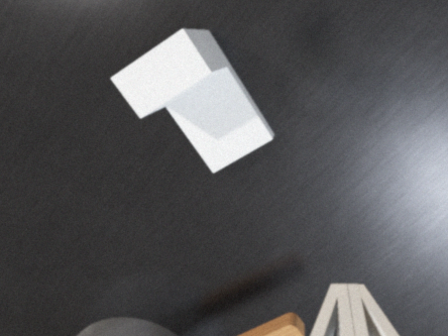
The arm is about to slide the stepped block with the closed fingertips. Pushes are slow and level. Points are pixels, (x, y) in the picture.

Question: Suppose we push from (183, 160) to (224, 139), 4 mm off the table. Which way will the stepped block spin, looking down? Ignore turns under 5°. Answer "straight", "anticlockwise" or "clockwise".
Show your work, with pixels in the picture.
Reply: In the picture, it goes mostly right.
The center of mass is at (193, 89). Projected to the push's height, it's at (200, 86).
The push's line passes below the center of mass.
Pushing right, below the center of mass, turns it counterclockwise.
Answer: anticlockwise
